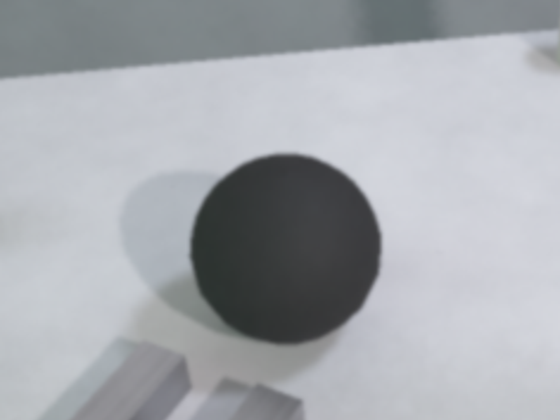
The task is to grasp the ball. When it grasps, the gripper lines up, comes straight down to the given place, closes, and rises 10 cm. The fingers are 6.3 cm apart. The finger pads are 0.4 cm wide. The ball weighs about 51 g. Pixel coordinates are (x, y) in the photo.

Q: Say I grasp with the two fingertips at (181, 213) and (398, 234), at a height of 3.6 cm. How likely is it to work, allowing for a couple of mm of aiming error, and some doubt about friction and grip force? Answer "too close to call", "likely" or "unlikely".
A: too close to call
